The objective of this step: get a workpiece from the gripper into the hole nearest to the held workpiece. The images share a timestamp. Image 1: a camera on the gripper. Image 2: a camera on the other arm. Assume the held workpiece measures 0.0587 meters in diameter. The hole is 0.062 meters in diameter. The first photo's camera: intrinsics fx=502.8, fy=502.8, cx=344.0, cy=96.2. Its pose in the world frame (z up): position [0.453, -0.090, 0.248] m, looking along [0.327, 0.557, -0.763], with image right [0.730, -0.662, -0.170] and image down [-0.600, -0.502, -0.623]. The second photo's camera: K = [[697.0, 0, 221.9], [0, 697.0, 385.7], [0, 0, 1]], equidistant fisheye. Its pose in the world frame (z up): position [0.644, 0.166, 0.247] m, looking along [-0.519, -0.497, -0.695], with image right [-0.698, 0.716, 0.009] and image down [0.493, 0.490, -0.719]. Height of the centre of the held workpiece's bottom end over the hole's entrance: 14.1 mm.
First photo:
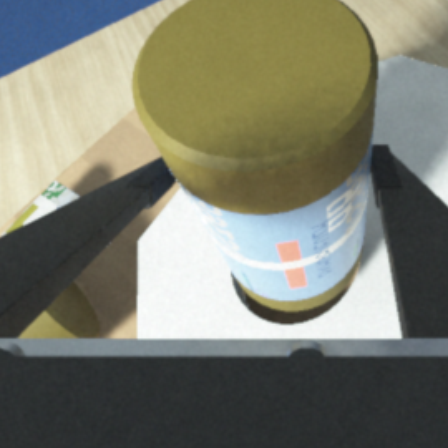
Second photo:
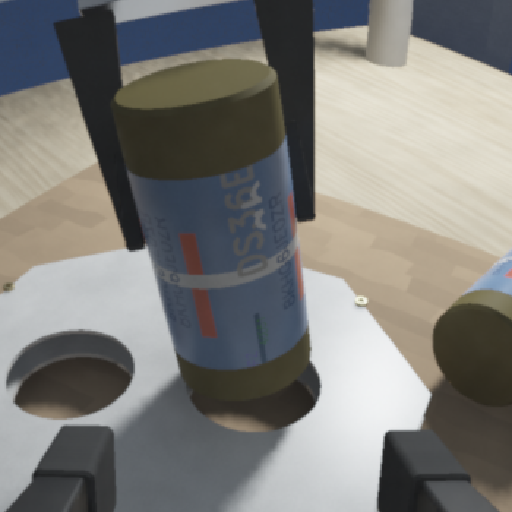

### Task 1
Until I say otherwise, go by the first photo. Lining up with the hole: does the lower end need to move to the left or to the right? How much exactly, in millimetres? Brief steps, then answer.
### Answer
Lower end at (296, 241), hole at (294, 254)
Gap along the axis ≈ 14.1 mm
Pushed straight in, it lands at (303, 253)
Its miss has a component of 9.1 px to the right
Scale that way ≈ 2.11 px/mm
Offset = 9.1 / 2.11 = 4.3 mm
=> Left, 4.3 mm

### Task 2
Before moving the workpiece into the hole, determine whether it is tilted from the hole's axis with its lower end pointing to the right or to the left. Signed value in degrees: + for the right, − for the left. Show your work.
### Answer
Lower end at (296, 241)
50 mm back along its center line: (285, 192)
If it were straight, that would be at (263, 186)
The difference has a component of 22.8 px to the right
At about 2.68 px/mm, that's 22.8 / 2.68 = 8.5 mm
Its upper end leans asin(8.5 / 50) = 10° that way, so its lower end points to the left
=> -10

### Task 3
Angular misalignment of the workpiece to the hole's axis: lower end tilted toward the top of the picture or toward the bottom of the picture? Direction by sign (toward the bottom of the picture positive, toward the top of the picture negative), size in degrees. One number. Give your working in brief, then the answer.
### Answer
Lower end at (296, 241)
50 mm back along its center line: (285, 192)
If it were straight, that would be at (263, 186)
The difference has a component of 7.6 px toward the bottom of the picture
At about 2.47 px/mm, that's 7.6 / 2.47 = 3.1 mm
Its upper end leans asin(3.1 / 50) = 4° that way, so its lower end points toward the top of the picture
=> -4
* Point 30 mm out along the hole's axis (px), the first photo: (277, 226)
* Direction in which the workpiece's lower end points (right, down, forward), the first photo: [0.00, 0.58, 0.81]
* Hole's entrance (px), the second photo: (253, 381)
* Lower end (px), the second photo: (245, 358)
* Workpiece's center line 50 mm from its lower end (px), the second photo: (227, 262)
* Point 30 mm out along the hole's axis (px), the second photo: (256, 330)
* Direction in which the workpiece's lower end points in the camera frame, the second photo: [0.16, 0.74, 0.65]
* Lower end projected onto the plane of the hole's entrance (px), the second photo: (244, 381)

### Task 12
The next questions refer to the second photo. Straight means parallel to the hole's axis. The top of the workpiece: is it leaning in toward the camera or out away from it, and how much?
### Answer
Out away from the camera, 2 degrees

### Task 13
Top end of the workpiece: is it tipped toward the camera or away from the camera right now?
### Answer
away
